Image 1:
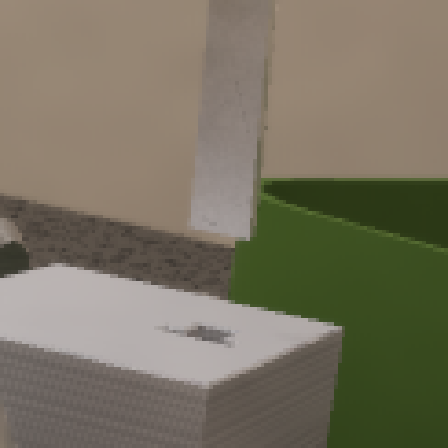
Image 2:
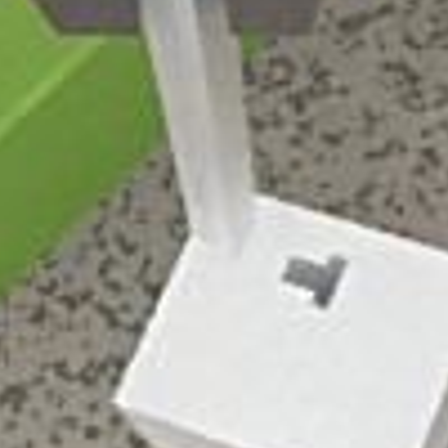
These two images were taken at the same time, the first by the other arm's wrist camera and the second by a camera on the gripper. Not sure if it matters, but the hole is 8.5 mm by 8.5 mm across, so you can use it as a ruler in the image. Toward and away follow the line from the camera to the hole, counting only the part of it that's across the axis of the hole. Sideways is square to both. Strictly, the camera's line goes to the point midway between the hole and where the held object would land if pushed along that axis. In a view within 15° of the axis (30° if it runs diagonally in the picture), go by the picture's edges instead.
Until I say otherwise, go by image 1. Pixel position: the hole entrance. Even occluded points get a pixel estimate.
(206, 331)
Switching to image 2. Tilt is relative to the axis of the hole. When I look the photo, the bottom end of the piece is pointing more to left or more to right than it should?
left
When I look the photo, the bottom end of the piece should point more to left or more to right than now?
right
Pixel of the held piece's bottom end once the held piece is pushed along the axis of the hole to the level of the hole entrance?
(236, 269)
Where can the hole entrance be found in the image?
(311, 274)
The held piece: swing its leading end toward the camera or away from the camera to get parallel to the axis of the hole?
Toward
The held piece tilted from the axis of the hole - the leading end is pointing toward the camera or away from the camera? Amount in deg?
Away, 6°
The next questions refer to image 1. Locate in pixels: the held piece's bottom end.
(231, 226)
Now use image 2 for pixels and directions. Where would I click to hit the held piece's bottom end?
(221, 236)
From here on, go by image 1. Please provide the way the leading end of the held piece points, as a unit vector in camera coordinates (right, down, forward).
[-0.08, 0.98, 0.20]
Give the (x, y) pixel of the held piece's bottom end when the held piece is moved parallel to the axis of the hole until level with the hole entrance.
(218, 314)
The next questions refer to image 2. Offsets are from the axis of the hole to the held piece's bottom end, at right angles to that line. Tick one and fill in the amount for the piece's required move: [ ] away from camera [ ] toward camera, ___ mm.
Toward camera, 5.4 mm
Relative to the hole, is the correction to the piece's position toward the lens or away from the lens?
Toward the lens
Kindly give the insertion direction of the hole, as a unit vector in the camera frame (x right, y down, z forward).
[0.14, 0.27, 0.95]
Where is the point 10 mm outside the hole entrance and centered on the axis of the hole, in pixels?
(301, 243)
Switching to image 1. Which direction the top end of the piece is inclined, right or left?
It is inclined to the left.
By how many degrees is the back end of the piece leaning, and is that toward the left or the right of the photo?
3°, toward the left.
